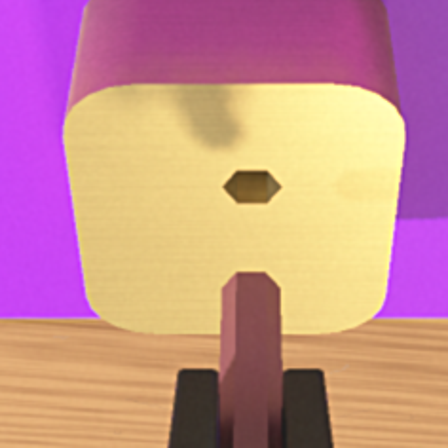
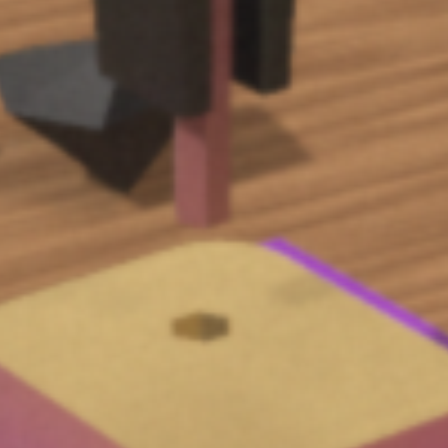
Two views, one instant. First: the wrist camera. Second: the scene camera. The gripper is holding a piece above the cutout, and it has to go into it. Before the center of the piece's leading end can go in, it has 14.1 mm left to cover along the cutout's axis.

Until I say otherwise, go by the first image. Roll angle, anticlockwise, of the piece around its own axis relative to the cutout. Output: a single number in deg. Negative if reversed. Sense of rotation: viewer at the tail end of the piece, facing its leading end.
0

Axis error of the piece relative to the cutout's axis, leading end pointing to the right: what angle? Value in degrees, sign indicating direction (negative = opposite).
0

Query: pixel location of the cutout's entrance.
(252, 187)

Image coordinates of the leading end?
(251, 283)

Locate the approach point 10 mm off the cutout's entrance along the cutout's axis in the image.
(252, 253)

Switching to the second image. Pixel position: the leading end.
(202, 218)

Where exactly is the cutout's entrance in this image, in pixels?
(201, 326)

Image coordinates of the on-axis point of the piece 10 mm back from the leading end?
(202, 139)

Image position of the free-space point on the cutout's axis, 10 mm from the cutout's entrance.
(201, 249)

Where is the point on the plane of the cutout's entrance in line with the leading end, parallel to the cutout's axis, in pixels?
(202, 328)

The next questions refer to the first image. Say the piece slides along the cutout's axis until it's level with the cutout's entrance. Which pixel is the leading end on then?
(251, 188)
